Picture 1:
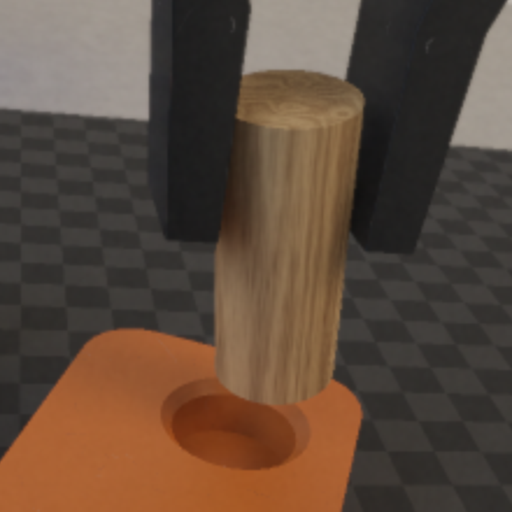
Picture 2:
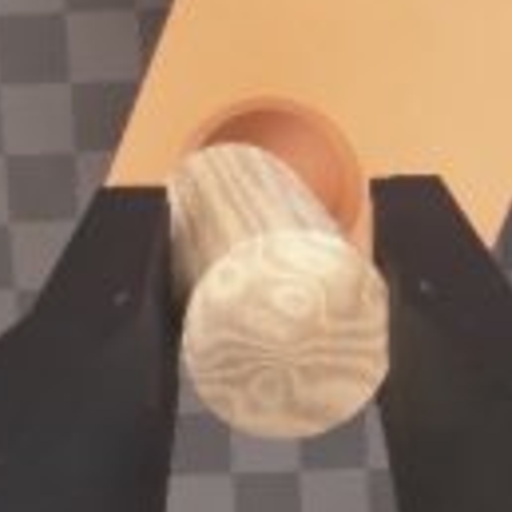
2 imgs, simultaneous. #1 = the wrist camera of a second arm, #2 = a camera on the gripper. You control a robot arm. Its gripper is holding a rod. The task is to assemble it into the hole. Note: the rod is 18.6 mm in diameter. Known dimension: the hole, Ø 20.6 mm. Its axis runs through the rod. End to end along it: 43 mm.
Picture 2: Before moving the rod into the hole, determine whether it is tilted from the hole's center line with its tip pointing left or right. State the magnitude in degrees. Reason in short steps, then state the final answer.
Tip at (230, 219)
30 mm back along its center line: (267, 291)
If it were straight, that would be at (224, 313)
The difference has a component of 43.0 px right
At about 10.35 px/mm, that's 43.0 / 10.35 = 4.2 mm
Its rear end leans asin(4.2 / 30) = 8° that way, so its tip points left
=> 8° left
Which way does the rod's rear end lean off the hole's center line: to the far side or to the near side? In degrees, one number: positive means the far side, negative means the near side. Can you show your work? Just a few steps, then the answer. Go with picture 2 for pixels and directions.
Tip at (230, 219)
30 mm back along its center line: (267, 291)
If it were straight, that would be at (224, 313)
The difference has a component of 21.3 px to the near side
At about 9.83 px/mm, that's 21.3 / 9.83 = 2.2 mm
Its rear end leans asin(2.2 / 30) = 4° that way, so its tip points to the far side
=> -4
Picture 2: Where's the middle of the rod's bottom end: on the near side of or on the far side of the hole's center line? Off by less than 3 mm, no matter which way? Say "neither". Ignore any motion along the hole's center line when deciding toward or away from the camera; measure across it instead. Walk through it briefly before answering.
Picture 2: tip at (230, 219), hole at (267, 191)
Picture 1: tip at (273, 366), hole at (235, 420)
Let g be the gap along the axis, d the offset away from picture 2's camera, and s the offset to the right in picture 2
s ≈ -4.5 mm
In picture 2 it looks 3.3 mm out along the axis: 0.28 g + 0.96 d + 0.05 s = 3.3
In picture 1 it looks 9.5 mm out along the axis: 0.81 g + 0.57 d - 0.13 s = 9.5
Solving: g = 10.6 mm, d = 0.6 mm
=> neither
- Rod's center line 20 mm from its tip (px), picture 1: (280, 256)
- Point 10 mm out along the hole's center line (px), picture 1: (245, 369)
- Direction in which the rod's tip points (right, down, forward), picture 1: [-0.01, 0.75, 0.66]
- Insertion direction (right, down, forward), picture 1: [-0.14, 0.80, 0.59]
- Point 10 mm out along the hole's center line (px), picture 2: (267, 214)
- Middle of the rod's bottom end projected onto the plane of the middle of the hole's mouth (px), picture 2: (232, 195)
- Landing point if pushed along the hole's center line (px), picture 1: (262, 420)
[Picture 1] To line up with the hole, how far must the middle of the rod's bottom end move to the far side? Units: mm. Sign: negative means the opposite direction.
-1.7
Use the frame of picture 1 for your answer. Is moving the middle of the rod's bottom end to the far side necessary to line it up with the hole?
No
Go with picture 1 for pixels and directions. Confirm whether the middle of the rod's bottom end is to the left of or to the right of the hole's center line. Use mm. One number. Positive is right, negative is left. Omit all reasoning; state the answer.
+4.2
